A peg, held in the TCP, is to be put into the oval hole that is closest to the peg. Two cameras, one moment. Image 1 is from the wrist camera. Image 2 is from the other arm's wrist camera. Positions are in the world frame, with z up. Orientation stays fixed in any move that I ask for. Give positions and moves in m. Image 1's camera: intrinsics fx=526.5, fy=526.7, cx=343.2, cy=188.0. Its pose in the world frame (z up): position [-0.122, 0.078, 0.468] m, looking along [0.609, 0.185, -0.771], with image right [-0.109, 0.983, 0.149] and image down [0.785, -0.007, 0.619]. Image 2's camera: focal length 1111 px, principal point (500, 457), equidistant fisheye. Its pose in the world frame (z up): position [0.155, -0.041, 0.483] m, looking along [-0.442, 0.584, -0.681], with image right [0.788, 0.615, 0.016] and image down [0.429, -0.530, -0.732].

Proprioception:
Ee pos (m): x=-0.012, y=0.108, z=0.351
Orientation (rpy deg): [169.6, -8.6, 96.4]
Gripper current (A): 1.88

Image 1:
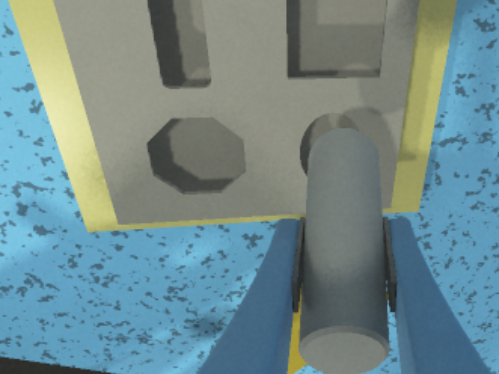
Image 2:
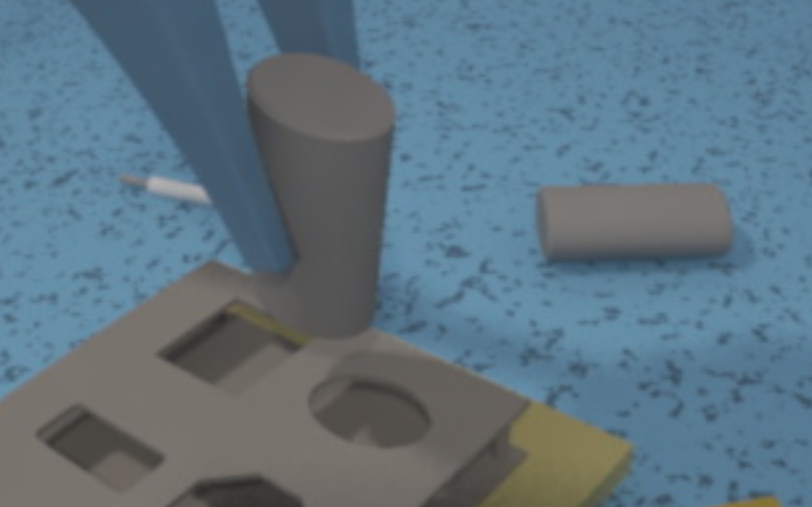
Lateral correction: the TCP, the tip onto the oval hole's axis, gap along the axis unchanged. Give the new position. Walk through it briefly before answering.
Now at x=-0.012, y=0.108, z=0.351
Move by x=0.016, y=0.001, z=0.000
x: -0.012 + 0.016 = 0.004
y: 0.108 + 0.001 = 0.109
z: 0.351 + 0.000 = 0.351
Answer: x=0.004, y=0.109, z=0.351

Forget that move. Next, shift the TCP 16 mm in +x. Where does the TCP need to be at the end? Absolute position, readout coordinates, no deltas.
x=0.004, y=0.108, z=0.351
